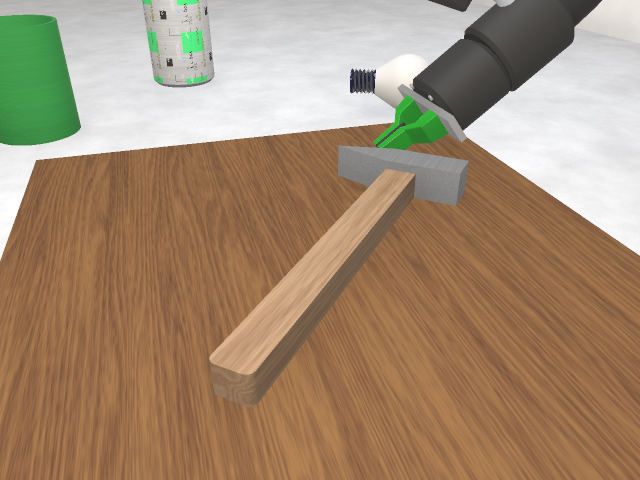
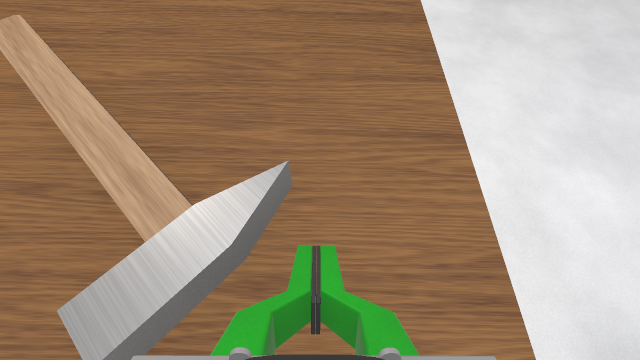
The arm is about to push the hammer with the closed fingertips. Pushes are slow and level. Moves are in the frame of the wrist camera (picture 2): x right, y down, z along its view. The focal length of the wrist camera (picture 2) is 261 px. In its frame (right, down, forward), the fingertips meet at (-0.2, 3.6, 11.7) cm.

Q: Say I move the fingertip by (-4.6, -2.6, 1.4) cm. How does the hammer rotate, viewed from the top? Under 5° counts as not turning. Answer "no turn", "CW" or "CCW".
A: CCW

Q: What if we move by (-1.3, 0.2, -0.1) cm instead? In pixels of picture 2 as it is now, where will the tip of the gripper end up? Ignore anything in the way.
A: (288, 266)

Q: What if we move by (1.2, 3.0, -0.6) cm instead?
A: (345, 334)
